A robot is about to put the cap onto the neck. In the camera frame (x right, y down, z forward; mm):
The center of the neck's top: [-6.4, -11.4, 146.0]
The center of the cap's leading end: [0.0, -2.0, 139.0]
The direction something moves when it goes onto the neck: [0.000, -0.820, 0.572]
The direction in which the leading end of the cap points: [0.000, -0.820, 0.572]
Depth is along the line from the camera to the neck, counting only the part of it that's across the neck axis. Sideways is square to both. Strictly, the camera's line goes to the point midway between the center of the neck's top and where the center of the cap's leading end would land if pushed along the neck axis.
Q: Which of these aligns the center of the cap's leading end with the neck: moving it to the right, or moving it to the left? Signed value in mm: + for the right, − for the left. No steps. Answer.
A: -6.4

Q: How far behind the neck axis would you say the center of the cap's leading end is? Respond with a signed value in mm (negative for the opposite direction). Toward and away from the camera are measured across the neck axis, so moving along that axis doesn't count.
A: -0.6

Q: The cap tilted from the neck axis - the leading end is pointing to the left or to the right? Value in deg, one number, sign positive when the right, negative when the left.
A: 0

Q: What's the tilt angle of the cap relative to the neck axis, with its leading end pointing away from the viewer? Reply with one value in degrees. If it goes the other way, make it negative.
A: 0
